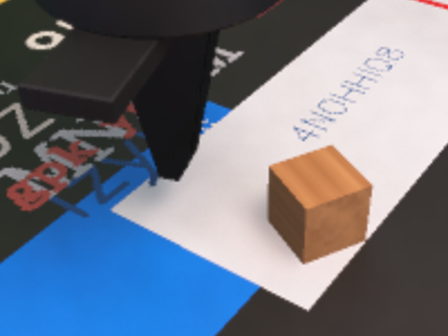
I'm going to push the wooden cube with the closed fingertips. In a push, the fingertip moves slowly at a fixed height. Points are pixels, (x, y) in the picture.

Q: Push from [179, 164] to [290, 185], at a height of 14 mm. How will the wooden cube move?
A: It slides along with almost no turn.
